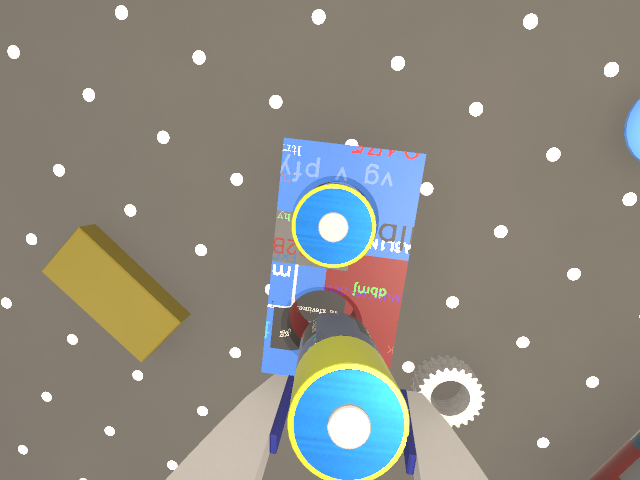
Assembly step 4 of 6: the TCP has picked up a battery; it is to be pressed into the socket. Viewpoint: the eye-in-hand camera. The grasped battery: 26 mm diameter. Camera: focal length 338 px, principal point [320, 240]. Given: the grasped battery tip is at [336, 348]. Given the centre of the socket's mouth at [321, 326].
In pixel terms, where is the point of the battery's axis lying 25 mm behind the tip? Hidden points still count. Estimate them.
[340, 376]
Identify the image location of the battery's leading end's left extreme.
[300, 344]
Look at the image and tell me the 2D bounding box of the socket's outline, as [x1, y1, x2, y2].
[286, 291, 357, 359]
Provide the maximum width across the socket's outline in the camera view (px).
72
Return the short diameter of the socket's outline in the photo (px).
67
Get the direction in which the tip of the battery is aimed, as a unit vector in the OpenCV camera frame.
[-0.01, 0.00, 1.00]
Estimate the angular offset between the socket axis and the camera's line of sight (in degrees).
24
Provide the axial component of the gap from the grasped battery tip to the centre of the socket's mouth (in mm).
9.0
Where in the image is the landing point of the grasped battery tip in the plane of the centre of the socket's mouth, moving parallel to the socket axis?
[336, 336]
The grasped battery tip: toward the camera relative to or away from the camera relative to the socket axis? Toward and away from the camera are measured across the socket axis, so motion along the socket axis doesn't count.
away
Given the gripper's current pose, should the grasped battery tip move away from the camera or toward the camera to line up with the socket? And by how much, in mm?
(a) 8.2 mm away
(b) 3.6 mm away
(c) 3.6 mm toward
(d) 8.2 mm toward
c
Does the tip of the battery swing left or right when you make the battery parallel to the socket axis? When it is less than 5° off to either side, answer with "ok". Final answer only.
ok
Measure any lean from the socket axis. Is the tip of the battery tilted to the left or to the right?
The tip is tilted to the left.
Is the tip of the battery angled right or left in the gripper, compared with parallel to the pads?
left
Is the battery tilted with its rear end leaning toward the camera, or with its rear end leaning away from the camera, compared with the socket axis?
toward
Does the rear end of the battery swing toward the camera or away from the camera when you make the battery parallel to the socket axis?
away
